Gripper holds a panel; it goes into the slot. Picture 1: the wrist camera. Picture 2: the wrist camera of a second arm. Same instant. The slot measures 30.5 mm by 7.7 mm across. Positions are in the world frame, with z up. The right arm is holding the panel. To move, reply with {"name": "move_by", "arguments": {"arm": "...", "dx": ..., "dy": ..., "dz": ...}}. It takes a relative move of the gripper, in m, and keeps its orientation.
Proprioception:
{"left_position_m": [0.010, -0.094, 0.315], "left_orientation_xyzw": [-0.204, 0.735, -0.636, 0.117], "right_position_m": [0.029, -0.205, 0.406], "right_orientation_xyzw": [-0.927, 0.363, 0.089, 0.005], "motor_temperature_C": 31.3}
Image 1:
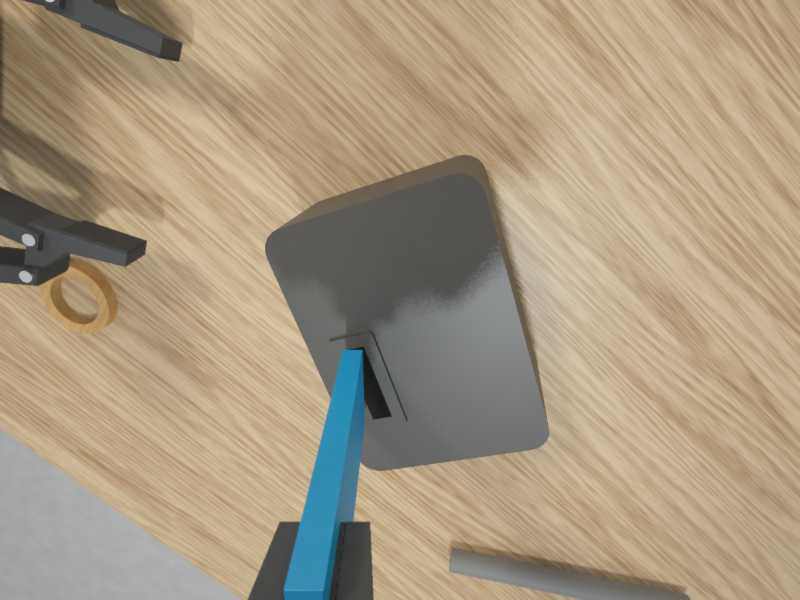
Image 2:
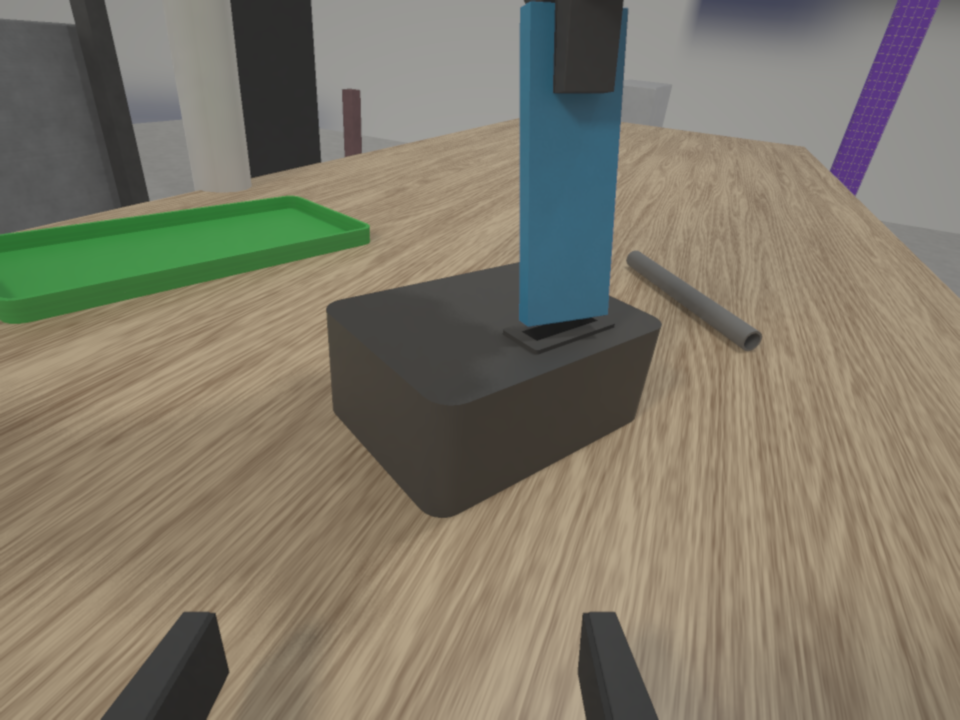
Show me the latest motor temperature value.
31.3 C
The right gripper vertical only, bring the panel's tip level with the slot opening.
{"name": "move_by", "arguments": {"arm": "right", "dx": 0.000, "dy": 0.000, "dz": -0.005}}
